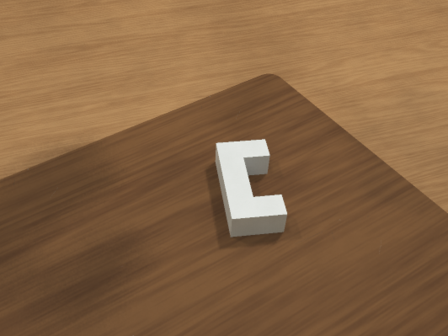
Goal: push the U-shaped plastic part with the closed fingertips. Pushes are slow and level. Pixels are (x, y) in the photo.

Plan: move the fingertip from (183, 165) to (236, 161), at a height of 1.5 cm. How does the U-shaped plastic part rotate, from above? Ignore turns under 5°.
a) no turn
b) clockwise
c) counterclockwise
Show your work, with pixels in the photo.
In the photo, it goes mostly right.
The center of mass is at (244, 186).
The push's line passes above the center of mass.
Pushing right, above the center of mass, turns it clockwise.
Answer: b
